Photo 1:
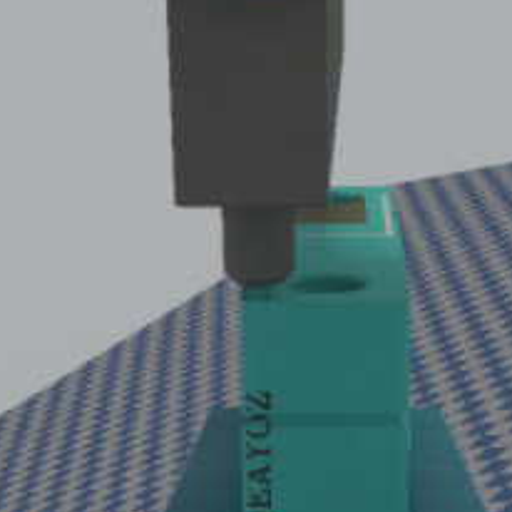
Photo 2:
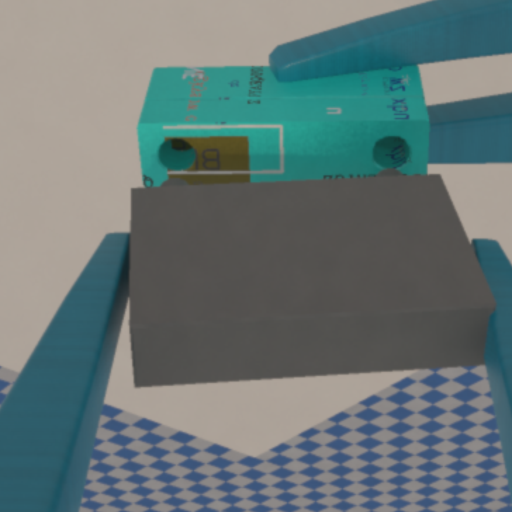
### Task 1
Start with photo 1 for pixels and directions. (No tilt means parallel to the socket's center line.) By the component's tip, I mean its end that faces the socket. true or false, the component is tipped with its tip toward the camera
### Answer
false
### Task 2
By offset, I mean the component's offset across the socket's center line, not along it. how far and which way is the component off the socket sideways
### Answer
4.5 mm left
